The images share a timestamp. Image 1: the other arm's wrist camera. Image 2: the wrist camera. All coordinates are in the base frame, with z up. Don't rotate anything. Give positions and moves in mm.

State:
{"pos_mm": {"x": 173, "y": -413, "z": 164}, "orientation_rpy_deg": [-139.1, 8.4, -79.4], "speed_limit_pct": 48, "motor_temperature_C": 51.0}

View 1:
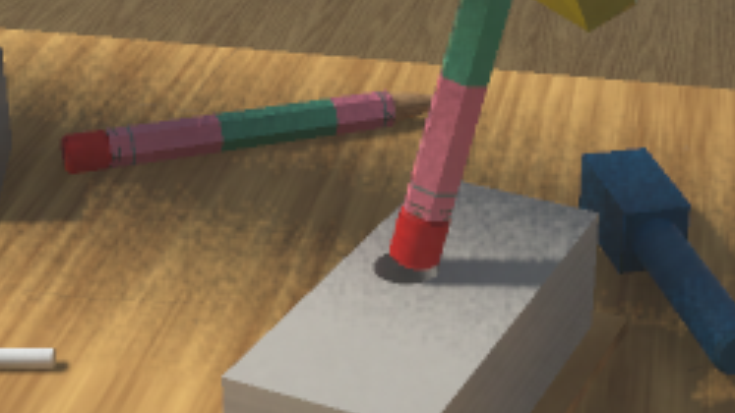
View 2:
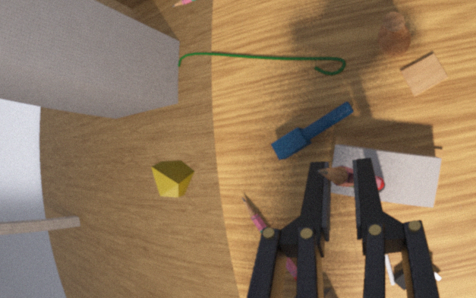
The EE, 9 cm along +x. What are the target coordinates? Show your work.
Now at {"x": 173, "y": -413, "z": 164}
Move by {"x": 90, "y": 0, "z": 0}
x: 173 + 90 = 263
y: -413 + 0 = -413
z: 164 + 0 = 164
Answer: {"x": 263, "y": -413, "z": 164}
